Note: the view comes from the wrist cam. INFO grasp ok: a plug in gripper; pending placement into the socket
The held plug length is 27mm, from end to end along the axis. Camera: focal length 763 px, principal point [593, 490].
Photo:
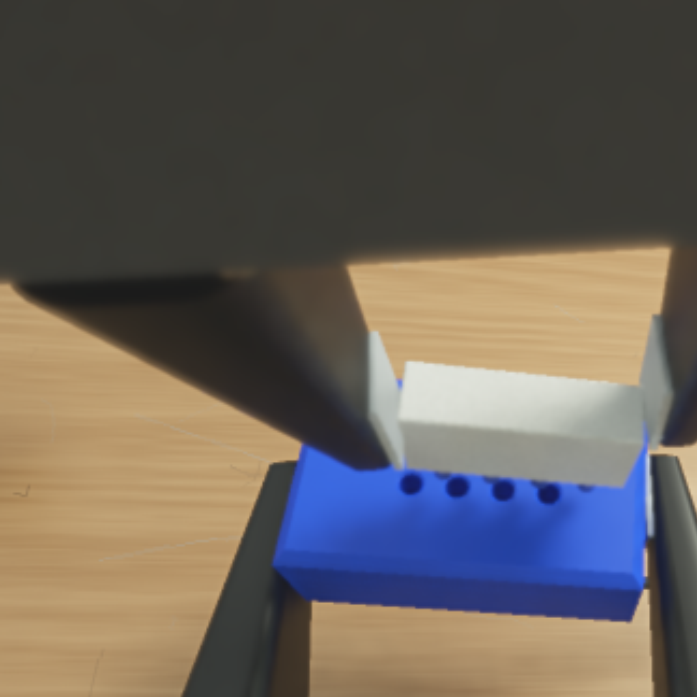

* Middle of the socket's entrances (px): [479, 488]
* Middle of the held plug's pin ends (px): [515, 477]
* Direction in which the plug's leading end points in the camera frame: [-0.14, 0.37, 0.92]
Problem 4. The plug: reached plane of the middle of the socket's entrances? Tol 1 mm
No
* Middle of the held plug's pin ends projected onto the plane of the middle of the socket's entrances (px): [516, 491]
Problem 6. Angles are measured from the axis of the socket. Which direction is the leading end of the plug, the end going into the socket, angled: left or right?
left
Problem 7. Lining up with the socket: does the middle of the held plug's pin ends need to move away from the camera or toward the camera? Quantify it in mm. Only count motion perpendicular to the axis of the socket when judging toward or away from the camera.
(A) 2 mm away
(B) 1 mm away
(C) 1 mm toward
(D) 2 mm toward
A
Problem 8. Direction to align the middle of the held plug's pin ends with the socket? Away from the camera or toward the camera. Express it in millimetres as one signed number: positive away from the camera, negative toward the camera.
2
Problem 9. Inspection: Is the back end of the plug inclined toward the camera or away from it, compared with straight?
The back end is inclined 4° toward the camera.
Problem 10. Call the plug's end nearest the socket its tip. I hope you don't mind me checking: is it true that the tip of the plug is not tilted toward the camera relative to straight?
Yes
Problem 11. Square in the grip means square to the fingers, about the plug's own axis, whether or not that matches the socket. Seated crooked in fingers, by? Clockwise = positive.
+8°
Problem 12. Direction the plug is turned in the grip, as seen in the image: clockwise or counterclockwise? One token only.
clockwise
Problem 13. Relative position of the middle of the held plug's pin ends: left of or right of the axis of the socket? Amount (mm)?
Right, 6 mm
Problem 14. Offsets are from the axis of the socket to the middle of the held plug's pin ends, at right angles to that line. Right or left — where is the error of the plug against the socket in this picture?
Right
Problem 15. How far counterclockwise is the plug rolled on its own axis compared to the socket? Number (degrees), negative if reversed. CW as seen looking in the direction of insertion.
1
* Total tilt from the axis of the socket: 6 degrees
